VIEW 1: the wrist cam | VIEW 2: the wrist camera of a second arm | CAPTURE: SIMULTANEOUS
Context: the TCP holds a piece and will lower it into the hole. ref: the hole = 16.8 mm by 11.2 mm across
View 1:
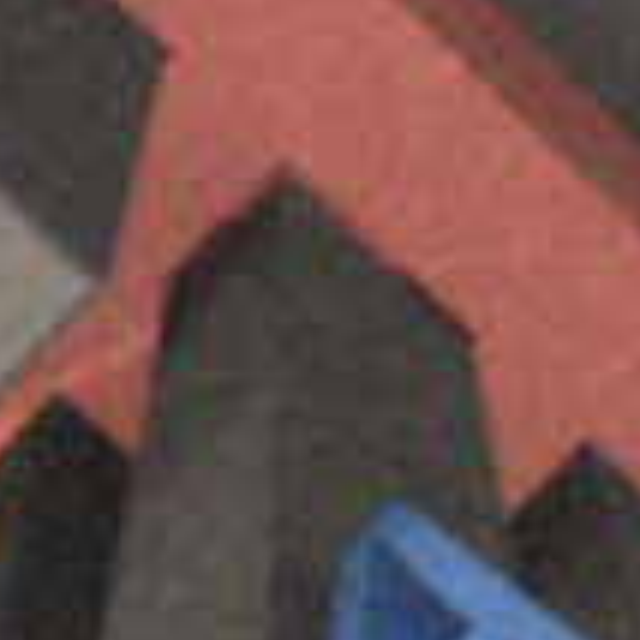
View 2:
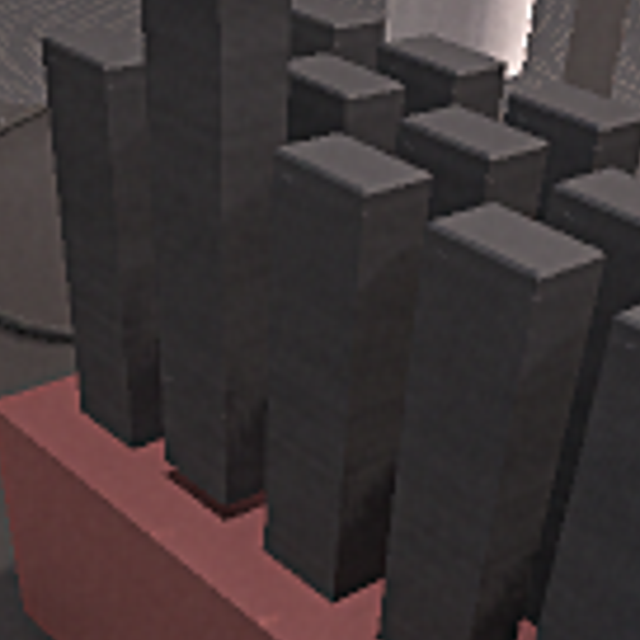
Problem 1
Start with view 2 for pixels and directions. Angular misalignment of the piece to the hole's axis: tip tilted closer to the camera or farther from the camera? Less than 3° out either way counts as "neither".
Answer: neither
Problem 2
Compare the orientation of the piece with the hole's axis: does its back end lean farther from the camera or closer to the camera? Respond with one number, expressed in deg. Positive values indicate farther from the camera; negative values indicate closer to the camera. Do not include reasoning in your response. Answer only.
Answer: 0
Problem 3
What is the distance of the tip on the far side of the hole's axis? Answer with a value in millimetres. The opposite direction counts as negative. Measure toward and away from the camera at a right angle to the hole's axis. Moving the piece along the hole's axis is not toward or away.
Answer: 0.0
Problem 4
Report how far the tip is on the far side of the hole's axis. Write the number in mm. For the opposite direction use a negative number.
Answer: 0.0
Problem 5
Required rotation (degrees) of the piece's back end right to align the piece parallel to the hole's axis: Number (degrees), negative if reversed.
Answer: 0
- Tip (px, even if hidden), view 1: (320, 320)
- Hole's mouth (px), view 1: (319, 311)
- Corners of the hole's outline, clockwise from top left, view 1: (283, 153), (482, 339), (355, 467), (156, 284)
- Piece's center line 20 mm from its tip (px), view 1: (321, 414)
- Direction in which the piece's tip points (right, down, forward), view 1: [0.00, -0.18, 0.98]
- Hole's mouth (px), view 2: (221, 486)
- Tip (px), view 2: (221, 476)
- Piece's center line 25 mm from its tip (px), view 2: (219, 324)
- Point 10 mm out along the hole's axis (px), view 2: (220, 430)
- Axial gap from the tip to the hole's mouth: 1.9 mm
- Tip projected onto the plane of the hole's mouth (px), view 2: (221, 486)
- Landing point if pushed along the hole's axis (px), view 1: (320, 312)
